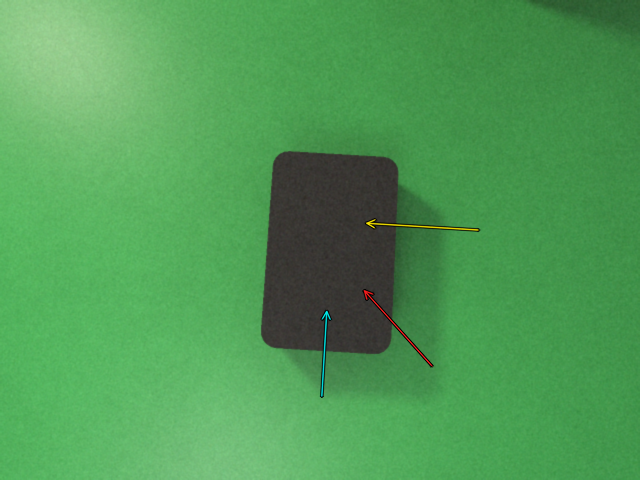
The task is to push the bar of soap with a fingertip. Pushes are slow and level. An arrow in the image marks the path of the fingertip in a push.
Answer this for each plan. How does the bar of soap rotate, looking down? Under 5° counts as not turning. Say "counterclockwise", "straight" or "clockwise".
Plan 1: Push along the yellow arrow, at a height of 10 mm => counterclockwise
